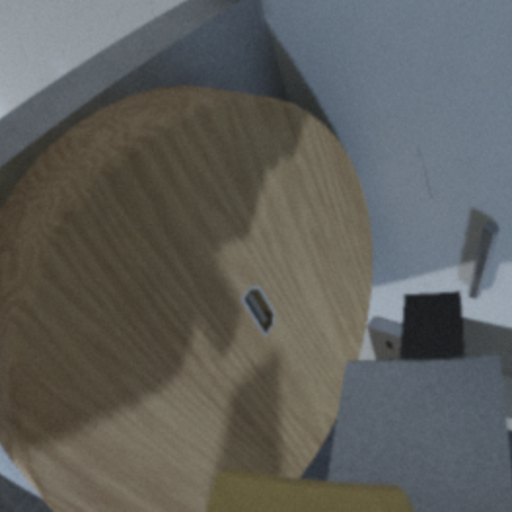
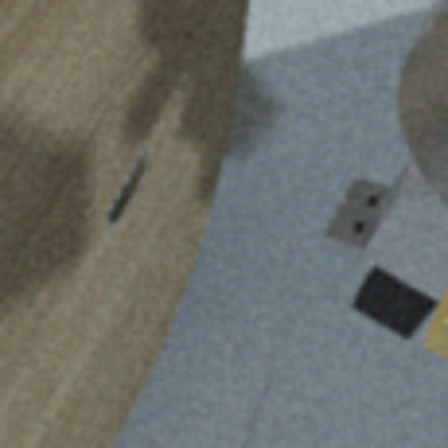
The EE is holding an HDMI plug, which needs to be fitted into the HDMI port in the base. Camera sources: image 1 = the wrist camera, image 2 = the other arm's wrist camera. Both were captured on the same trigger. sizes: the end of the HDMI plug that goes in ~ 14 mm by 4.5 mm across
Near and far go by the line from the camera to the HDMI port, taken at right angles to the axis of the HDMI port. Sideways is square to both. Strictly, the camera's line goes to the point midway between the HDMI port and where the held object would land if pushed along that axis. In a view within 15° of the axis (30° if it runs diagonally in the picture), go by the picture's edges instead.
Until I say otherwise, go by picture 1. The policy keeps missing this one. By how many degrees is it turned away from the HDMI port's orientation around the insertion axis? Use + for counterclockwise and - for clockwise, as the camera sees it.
-6°
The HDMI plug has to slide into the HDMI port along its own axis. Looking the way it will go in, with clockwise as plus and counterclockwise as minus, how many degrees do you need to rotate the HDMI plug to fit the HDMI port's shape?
-6°
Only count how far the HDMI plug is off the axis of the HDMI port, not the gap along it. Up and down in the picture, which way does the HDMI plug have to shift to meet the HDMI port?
Down
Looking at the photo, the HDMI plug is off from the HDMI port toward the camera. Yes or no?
Yes
